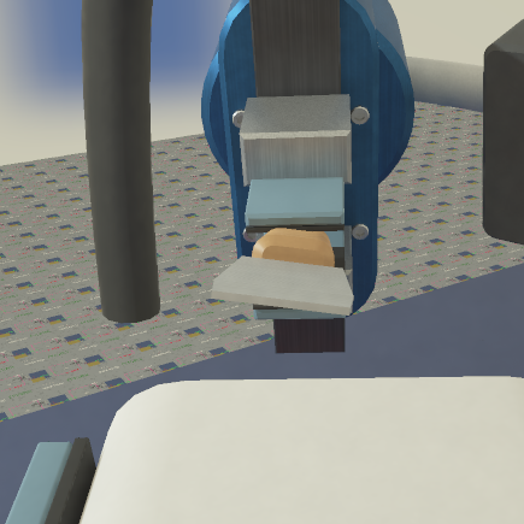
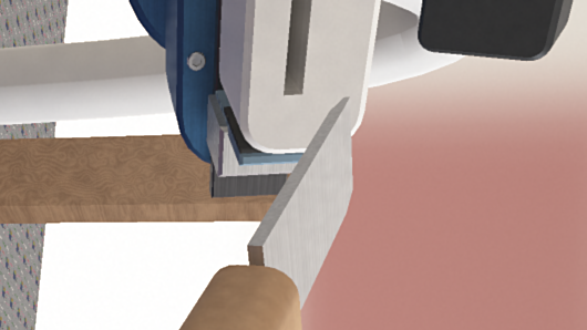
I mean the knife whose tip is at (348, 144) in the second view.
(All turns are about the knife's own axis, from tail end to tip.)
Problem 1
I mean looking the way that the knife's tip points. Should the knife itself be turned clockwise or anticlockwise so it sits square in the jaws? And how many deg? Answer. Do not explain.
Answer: Clockwise, 9 deg
